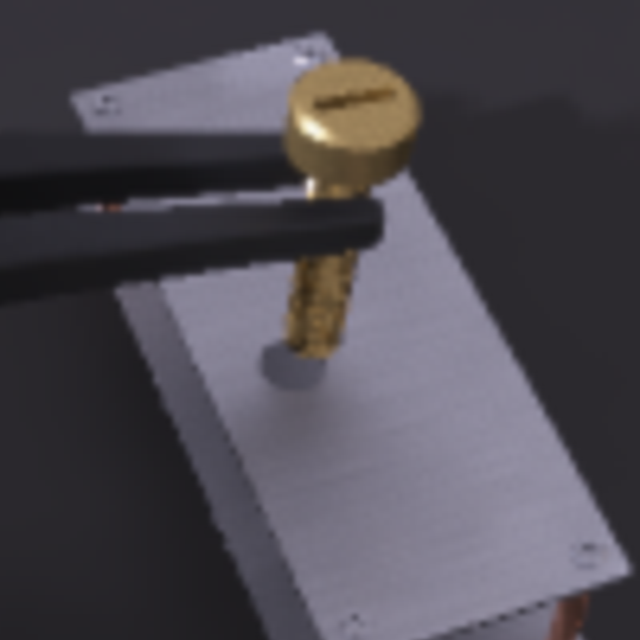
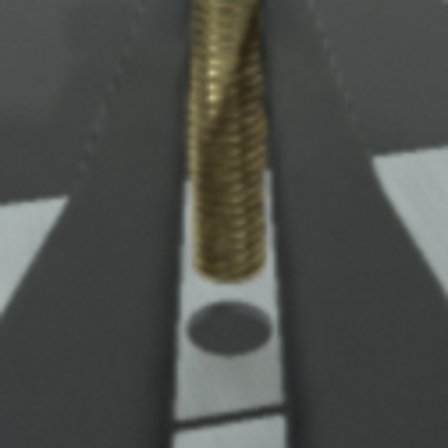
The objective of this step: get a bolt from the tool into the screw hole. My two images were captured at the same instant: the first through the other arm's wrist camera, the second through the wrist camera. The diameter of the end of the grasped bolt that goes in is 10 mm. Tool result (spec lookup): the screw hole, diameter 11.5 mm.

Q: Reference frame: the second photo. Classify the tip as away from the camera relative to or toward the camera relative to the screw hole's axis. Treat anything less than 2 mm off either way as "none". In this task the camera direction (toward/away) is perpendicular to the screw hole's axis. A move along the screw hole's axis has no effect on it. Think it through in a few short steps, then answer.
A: The second photo: tip at (229, 266), screw hole at (229, 327)
The first photo: tip at (312, 337), screw hole at (292, 364)
Let g be the gap along the axis, d the offset away from the second photo's camera, and s the offset to the right in the second photo
s ≈ 0.0 mm
In the second photo it looks 7.4 mm out along the axis: 0.81 g + 0.58 d = 7.4
In the first photo it looks 2.9 mm across the axis (right is positive): 0.98 d + 0.2 s = 2.9
Solving: g = 7.0 mm, d = 3.0 mm
Answer: Away
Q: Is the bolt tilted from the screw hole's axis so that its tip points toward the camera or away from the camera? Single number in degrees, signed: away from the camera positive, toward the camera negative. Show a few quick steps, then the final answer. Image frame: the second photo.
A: Tip at (229, 266)
30 mm back along its center line: (226, 45)
If it were straight, that would be at (227, 52)
The difference has a component of 7.1 px away from the camera
At about 3.47 px/mm, that's 7.1 / 3.47 = 2.0 mm
Its tail end leans asin(2.0 / 30) = 4° that way, so its tip points toward the camera
Answer: -4
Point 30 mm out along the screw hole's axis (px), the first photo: (300, 247)
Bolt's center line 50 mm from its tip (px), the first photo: (351, 122)
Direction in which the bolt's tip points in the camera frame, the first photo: [-0.09, 0.45, 0.89]
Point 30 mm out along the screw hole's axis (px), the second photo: (228, 114)
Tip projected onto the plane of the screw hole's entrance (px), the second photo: (229, 313)
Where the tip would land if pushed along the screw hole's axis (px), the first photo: (310, 363)
